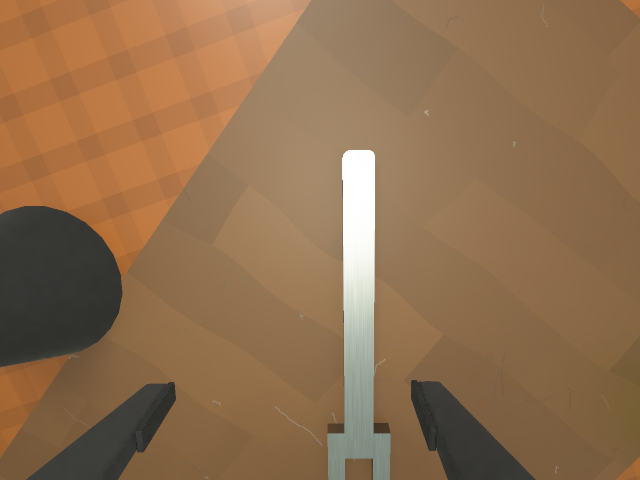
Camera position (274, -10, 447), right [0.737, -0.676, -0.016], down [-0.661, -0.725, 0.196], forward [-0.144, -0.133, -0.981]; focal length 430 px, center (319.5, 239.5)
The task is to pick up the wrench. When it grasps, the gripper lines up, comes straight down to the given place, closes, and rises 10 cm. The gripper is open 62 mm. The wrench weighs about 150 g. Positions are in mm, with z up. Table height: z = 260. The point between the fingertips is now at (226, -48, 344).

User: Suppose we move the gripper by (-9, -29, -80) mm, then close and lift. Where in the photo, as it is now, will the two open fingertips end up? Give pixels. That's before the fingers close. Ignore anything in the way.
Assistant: (268, 351) and (403, 349)

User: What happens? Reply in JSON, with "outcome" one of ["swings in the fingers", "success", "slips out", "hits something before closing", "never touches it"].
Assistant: {"outcome": "success"}
